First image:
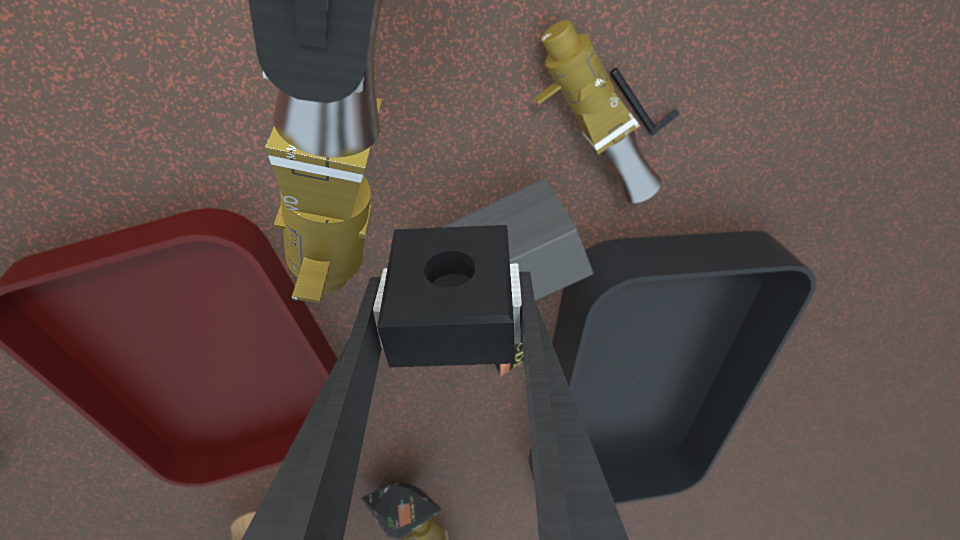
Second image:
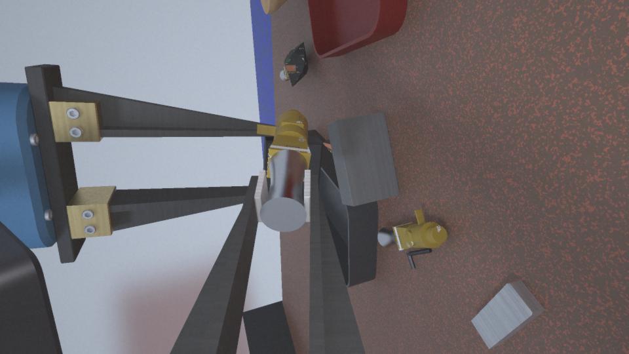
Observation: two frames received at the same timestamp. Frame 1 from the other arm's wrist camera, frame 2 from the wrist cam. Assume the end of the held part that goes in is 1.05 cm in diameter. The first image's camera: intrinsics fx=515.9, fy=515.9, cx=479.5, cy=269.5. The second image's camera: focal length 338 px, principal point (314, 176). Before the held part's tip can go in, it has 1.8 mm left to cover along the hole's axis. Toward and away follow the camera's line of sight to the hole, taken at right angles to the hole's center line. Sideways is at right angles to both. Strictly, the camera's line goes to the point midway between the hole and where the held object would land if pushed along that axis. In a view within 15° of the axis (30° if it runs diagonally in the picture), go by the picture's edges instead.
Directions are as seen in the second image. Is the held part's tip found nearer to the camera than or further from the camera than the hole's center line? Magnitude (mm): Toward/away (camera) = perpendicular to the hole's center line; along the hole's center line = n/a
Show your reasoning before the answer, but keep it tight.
The second image: tip at (293, 118), hole at (293, 168)
The first image: tip at (324, 275), hole at (449, 268)
Let g be the gap along the axis, d the offset away from the second image's camera, and s the offset to the right in the second image
s ≈ 12.7 mm
In the second image it looks -24.2 mm out along the axis: 0.34 g + 0.93 d - 0.09 s = -24.2
In the first image it looks 2.1 mm out along the axis: 0.71 g + 0.29 d + 0.64 s = 2.1
Solving: g = 1.9 mm, d = -25.5 mm
=> Nearer, 25.5 mm

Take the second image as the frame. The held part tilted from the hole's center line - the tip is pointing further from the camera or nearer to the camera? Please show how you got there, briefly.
Tip at (293, 118)
50 mm back along its center line: (287, 174)
If it were straight, that would be at (310, 141)
The difference has a component of 20.4 px further from the camera
At about 2.39 px/mm, that's 20.4 / 2.39 = 8.5 mm
Its back end leans asin(8.5 / 50) = 10° that way, so its tip points nearer to the camera
=> Nearer
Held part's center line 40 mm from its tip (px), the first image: (327, 140)
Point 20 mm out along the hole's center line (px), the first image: (441, 198)
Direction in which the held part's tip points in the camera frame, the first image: [-0.25, 0.57, 0.79]
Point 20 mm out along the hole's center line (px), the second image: (298, 180)
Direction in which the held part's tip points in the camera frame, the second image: [-0.01, -0.60, 0.80]
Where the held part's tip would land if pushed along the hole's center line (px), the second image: (292, 117)
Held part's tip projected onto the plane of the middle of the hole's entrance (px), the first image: (326, 280)

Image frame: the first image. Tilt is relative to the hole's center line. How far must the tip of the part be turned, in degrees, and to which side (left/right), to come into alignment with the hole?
14 degrees, right

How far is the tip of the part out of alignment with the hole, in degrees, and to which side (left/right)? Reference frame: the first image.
14 degrees, left

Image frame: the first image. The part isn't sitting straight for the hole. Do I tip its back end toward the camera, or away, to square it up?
Away

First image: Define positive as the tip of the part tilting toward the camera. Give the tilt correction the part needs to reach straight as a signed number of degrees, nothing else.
14
